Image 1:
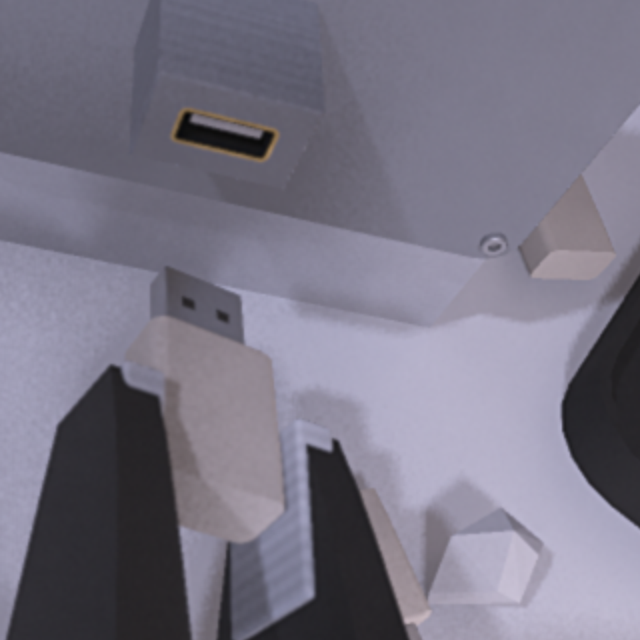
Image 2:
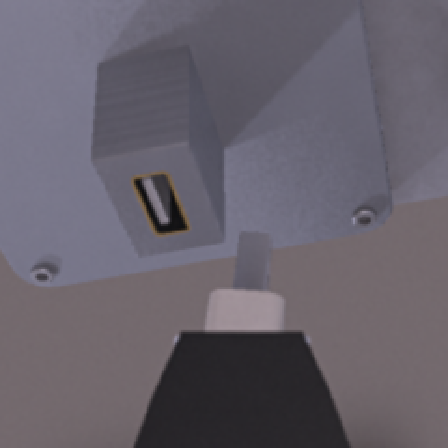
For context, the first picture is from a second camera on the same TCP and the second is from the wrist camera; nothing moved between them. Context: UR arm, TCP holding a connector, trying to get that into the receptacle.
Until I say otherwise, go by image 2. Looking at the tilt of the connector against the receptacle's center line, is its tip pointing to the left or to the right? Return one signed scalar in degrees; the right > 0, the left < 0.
7
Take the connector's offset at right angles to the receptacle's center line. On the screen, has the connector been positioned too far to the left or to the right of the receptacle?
It has been positioned too far to the right.
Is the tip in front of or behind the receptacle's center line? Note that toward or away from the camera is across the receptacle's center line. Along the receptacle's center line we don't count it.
In front
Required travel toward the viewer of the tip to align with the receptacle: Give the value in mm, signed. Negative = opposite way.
-4.2
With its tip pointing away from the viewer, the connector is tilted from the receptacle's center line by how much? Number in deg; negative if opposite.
-2
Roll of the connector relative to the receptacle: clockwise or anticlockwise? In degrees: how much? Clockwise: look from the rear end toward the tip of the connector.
Clockwise, 13°
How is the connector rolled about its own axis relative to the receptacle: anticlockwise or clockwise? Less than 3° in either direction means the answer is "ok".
Clockwise
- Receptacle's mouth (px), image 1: [224, 135]
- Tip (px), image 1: [195, 290]
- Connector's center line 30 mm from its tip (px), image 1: [203, 467]
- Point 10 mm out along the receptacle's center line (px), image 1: [225, 192]
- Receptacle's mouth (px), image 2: [161, 205]
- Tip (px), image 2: [255, 259]
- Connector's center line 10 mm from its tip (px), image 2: [248, 315]
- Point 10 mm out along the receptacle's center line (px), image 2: [160, 254]
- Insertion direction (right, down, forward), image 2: [-0.02, -0.85, 0.52]
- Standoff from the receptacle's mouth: 14.5 mm
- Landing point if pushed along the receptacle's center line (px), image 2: [252, 185]
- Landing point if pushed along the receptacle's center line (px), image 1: [196, 209]
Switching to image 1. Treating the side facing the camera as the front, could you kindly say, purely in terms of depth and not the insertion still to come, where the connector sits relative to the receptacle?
Behind it
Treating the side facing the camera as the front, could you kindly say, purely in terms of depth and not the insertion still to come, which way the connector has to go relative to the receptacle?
Toward the front
